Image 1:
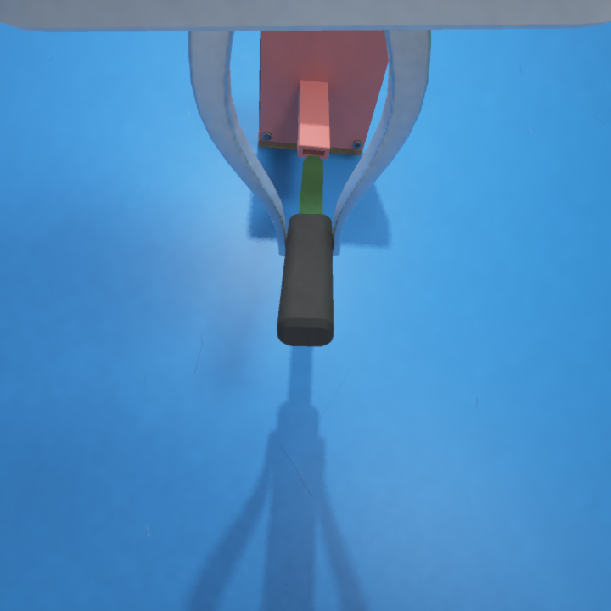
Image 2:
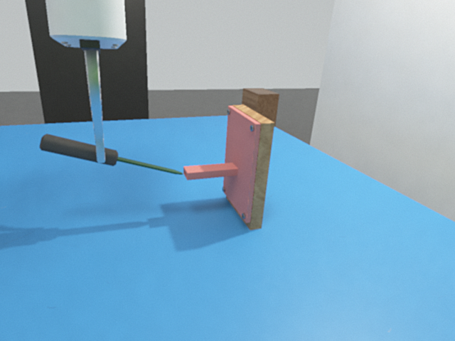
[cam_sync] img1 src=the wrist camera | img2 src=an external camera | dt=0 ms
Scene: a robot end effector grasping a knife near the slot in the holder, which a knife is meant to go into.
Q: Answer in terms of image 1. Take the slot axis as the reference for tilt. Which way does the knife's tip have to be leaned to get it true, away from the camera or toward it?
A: Toward
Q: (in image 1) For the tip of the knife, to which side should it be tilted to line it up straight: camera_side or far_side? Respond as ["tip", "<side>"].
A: ["tip", "camera_side"]
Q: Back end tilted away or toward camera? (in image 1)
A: toward
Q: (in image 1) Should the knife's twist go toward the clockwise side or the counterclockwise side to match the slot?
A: clockwise
